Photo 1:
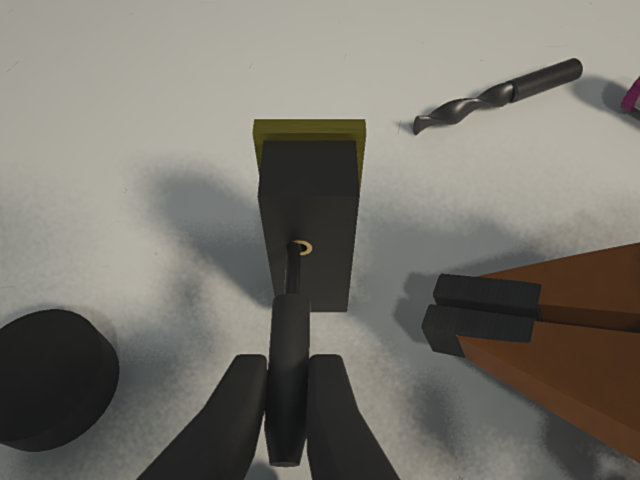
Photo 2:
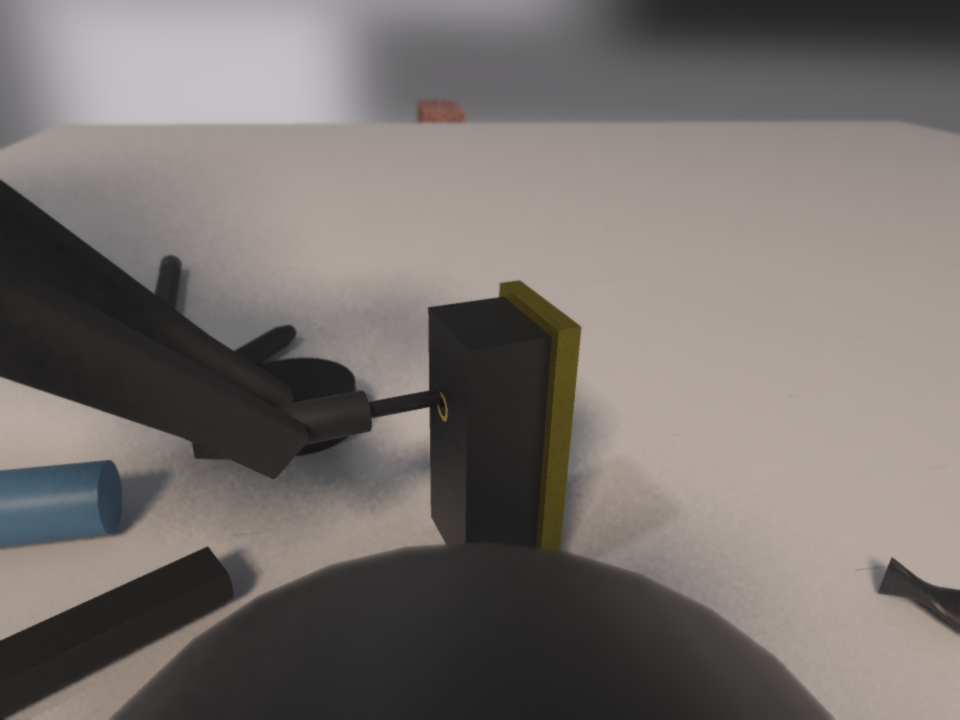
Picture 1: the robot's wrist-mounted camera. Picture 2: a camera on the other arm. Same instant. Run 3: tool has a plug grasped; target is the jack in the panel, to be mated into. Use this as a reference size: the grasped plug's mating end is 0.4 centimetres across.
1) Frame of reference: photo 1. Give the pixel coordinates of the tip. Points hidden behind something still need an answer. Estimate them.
(293, 244)

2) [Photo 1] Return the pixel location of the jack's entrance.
(299, 247)

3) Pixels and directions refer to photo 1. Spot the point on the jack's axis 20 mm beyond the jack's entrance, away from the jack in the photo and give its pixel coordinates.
(297, 312)

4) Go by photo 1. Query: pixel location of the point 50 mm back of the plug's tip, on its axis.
(285, 436)

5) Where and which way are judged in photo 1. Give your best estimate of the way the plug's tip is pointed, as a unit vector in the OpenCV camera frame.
[0.00, -0.82, 0.58]

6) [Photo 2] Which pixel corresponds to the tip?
(439, 396)

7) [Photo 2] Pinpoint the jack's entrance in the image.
(442, 406)

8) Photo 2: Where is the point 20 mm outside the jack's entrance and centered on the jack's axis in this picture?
(360, 422)

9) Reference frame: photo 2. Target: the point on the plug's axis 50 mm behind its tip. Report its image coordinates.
(220, 439)

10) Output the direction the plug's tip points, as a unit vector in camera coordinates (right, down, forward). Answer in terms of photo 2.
[0.92, -0.16, 0.36]

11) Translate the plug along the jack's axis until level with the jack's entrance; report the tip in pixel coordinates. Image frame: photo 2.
(440, 396)

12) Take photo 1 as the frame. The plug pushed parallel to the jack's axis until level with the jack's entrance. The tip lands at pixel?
(293, 244)

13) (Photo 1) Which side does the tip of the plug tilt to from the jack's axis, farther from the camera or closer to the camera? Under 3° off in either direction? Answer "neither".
neither

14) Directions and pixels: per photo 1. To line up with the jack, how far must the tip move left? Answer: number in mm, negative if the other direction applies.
-1.6

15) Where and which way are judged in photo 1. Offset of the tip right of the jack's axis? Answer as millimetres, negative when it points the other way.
-1.6

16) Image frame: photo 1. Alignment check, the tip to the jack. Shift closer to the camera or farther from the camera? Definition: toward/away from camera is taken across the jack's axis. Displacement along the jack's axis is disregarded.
farther

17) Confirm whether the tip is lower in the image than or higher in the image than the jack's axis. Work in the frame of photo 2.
higher
